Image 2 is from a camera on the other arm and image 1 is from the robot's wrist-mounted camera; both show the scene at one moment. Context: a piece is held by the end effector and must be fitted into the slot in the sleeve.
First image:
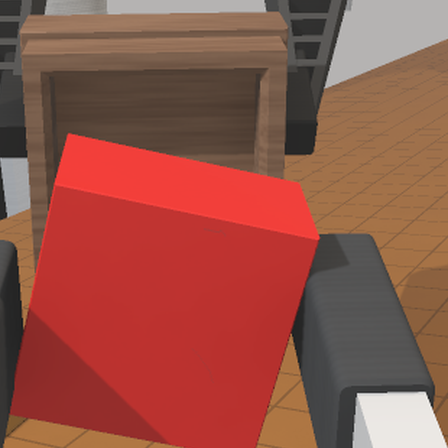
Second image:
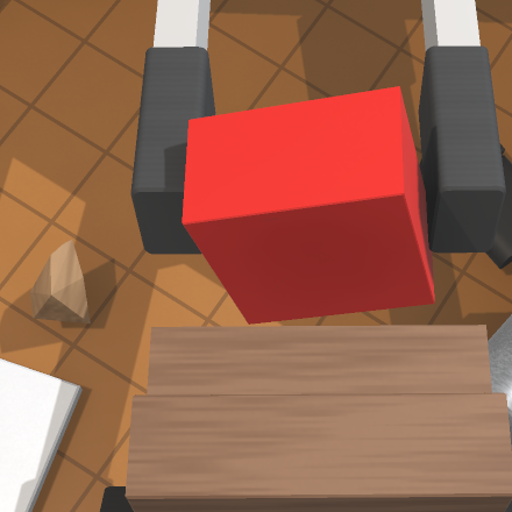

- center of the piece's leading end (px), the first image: [158, 262]
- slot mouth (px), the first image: [156, 176]
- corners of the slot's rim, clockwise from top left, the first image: [48, 78], [261, 75], [257, 267], [58, 271]
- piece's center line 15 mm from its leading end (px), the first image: [158, 311]
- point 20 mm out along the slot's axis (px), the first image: [158, 223]
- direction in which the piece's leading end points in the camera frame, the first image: [-0.02, -0.32, 0.95]
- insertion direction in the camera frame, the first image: [-0.03, -0.33, 0.94]
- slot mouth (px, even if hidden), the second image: [318, 393]
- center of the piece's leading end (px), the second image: [317, 267]
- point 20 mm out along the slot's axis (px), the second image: [317, 279]
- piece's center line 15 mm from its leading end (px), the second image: [317, 191]
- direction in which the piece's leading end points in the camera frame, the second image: [0.00, 0.92, -0.40]
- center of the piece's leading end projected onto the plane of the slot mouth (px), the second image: [318, 405]
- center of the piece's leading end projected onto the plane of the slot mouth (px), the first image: [157, 199]
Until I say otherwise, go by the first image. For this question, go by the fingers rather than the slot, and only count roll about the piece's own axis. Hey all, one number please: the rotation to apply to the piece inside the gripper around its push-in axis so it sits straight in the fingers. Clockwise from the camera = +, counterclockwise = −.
-13.7°
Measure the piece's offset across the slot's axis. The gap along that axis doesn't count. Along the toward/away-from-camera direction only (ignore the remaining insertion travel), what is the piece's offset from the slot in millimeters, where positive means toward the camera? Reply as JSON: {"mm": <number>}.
{"mm": -4}
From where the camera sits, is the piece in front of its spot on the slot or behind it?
behind
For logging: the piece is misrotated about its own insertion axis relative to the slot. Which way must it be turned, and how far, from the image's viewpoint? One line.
counterclockwise 13.7 degrees
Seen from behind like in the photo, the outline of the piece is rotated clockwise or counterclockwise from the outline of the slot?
clockwise
